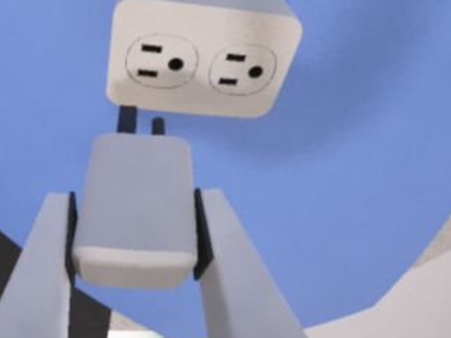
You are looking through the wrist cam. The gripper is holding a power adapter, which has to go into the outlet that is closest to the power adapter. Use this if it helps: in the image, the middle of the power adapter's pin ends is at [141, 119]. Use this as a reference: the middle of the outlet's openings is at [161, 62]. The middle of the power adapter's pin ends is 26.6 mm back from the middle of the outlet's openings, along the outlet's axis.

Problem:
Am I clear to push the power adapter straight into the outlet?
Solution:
Not yet. Roll the power adapter 4 deg clockwise, as seen from its tail end. Shift the power adapter 0.0072 m to the right and 0.0065 m toward the viewer. Then guide it straight in.
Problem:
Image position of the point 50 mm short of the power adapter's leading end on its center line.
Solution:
[134, 246]
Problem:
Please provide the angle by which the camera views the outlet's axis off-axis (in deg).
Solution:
36 deg
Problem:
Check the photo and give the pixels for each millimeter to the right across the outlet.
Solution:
2.4
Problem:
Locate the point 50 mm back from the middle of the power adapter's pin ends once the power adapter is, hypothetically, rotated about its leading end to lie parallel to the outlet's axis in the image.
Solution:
[132, 246]
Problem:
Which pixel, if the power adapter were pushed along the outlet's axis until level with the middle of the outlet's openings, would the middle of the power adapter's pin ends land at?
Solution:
[144, 75]
